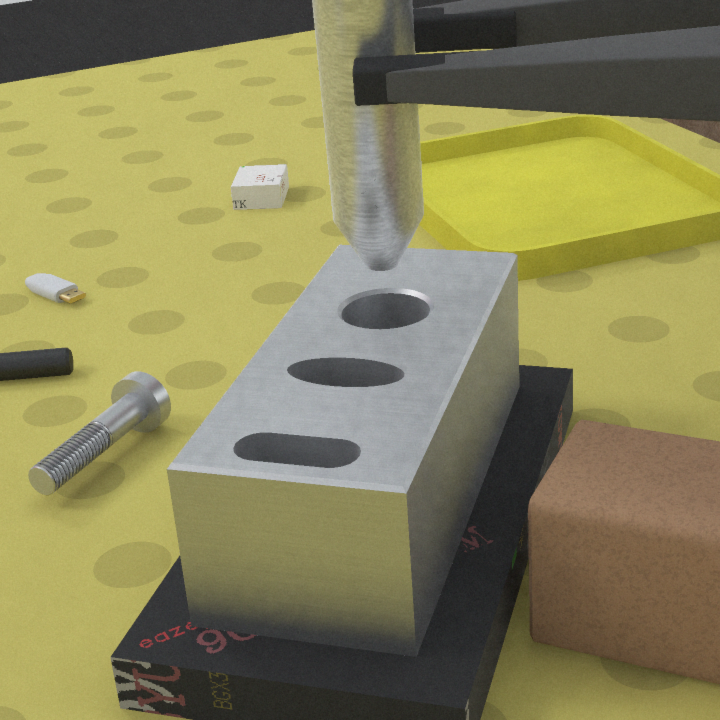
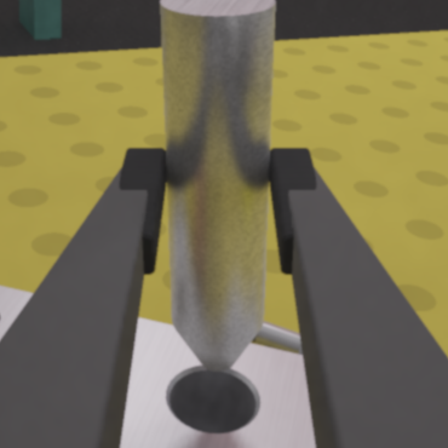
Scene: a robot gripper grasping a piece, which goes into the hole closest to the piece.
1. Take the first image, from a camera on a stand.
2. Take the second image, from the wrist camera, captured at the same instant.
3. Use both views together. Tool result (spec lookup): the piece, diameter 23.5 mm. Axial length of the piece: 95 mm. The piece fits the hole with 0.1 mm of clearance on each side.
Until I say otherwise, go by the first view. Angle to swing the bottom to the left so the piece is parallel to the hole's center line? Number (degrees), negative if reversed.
0
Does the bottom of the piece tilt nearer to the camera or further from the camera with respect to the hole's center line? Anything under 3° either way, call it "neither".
Further
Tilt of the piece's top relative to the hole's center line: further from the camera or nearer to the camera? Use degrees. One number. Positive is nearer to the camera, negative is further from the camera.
+5
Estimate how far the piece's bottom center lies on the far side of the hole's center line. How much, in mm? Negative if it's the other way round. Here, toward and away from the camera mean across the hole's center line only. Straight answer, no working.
0.0
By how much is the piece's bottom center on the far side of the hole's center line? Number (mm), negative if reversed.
0.0
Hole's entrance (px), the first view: (385, 307)
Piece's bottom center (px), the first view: (382, 262)
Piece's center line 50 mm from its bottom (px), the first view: (368, 81)
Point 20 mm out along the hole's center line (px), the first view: (380, 238)
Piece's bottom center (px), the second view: (217, 359)
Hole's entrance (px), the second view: (213, 397)
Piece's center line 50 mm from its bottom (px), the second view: (217, 192)
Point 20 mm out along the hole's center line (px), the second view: (220, 339)
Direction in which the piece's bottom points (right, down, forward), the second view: [0.00, 0.89, 0.46]
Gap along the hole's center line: 13.2 mm
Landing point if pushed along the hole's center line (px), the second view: (213, 397)
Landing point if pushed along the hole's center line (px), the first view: (385, 307)
